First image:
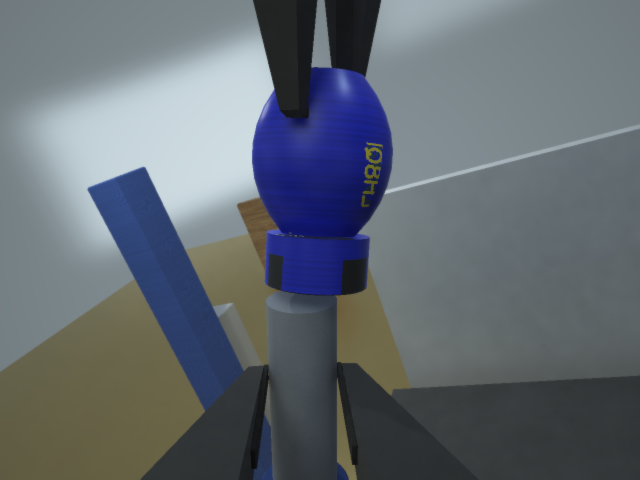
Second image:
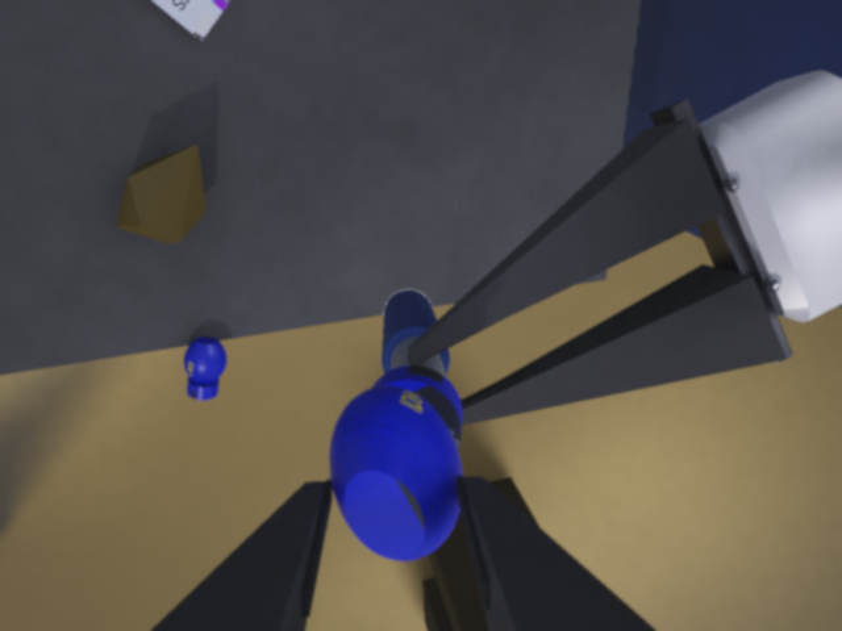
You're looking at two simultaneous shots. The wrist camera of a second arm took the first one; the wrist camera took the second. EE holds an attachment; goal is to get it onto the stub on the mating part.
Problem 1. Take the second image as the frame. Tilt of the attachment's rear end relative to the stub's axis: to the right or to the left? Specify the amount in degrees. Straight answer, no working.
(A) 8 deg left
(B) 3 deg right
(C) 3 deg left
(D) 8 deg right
A
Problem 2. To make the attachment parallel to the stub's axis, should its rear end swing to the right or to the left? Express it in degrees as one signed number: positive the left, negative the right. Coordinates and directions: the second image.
-8
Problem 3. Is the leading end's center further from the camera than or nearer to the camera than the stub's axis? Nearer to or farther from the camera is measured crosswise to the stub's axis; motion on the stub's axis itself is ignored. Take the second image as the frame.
nearer
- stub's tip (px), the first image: (301, 299)
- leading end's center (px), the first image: (315, 284)
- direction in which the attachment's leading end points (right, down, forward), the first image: [-0.05, 0.99, 0.10]
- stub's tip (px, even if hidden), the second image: (424, 415)
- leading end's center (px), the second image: (413, 411)
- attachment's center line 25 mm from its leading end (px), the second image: (403, 447)
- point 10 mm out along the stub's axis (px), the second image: (426, 428)
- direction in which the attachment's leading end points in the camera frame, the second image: [0.09, -0.20, 0.98]
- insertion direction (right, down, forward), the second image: [-0.05, -0.20, 0.98]
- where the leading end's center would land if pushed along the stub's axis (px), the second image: (413, 406)
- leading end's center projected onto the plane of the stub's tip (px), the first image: (315, 297)
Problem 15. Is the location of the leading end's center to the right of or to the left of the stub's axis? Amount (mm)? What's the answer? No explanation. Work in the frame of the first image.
4.0 mm right
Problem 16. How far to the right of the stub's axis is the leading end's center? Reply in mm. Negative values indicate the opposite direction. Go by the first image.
+4.0
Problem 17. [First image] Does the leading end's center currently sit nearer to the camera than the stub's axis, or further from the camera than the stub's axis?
further
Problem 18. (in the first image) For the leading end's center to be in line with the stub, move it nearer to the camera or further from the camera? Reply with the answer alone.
nearer
